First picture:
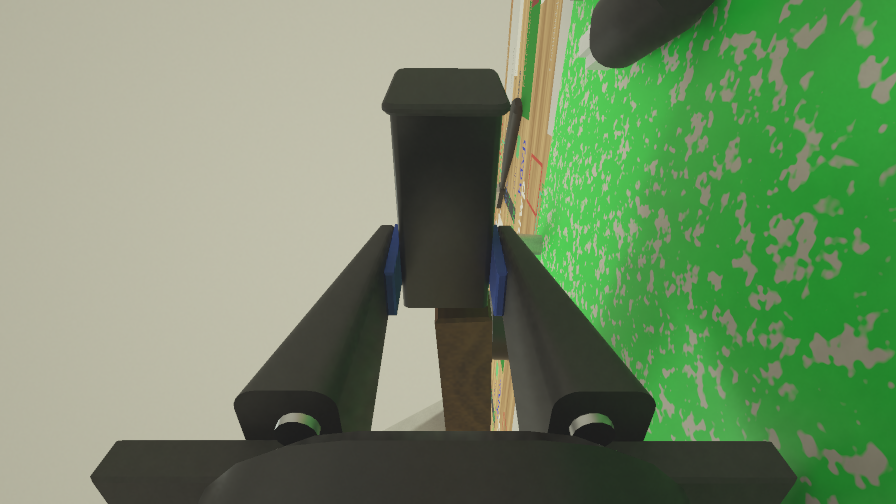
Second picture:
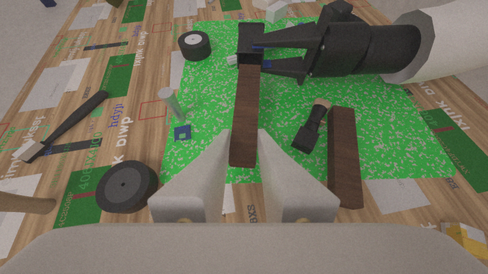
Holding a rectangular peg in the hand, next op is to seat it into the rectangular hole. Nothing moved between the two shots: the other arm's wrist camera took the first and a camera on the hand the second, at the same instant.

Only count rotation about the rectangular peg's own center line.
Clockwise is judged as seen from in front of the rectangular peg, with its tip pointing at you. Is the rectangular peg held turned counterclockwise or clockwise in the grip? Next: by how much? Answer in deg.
0°
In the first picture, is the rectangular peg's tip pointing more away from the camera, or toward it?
toward
